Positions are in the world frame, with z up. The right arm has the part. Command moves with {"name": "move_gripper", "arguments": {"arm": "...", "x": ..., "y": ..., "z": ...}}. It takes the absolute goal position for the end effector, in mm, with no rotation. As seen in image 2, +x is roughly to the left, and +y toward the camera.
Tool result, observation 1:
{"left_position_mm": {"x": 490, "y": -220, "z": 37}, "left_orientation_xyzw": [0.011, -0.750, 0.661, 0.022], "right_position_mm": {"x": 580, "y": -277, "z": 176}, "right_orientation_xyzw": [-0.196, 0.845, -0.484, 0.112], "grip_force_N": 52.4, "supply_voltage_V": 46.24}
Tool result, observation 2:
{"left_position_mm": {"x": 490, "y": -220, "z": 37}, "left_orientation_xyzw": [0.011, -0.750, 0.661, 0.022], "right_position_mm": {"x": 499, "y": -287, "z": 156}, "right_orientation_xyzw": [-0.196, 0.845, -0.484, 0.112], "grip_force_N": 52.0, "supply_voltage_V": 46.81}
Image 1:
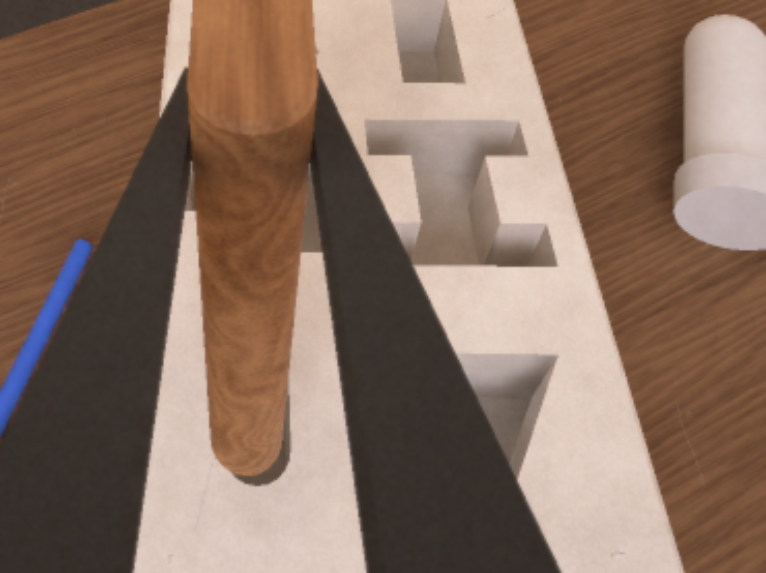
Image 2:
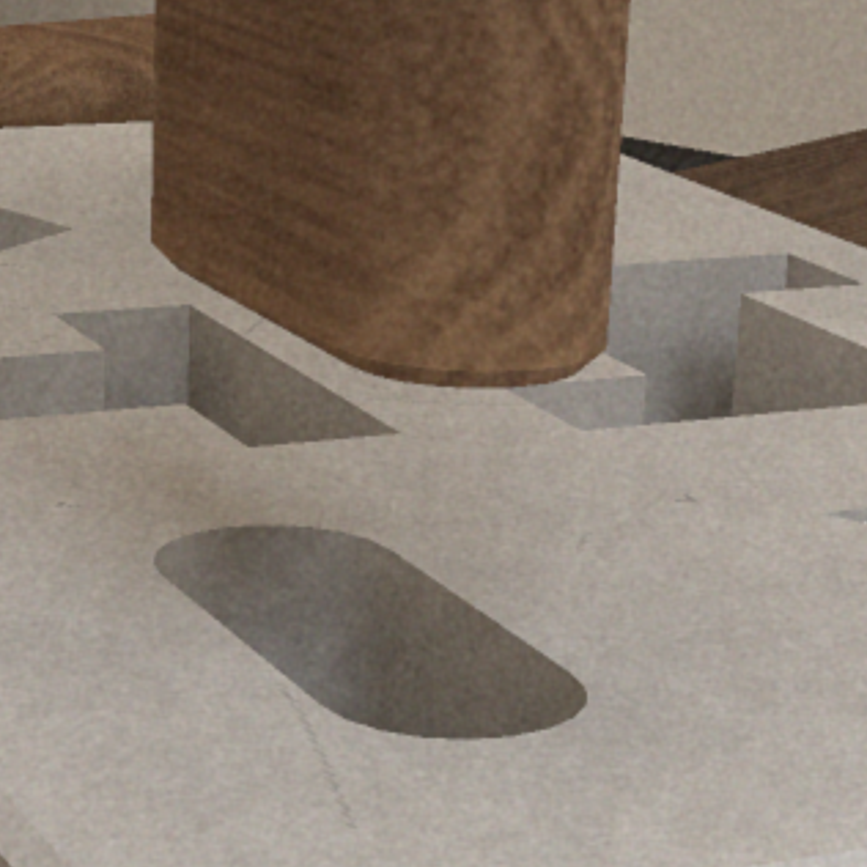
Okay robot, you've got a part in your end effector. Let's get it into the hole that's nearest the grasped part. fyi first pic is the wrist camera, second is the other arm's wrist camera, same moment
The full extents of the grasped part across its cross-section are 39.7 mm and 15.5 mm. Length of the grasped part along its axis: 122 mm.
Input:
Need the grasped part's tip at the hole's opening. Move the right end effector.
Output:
{"name": "move_gripper", "arguments": {"arm": "right", "x": 499, "y": -292, "z": 135}}
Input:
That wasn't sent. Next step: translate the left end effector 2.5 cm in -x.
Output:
{"name": "move_gripper", "arguments": {"arm": "left", "x": 465, "y": -220, "z": 37}}
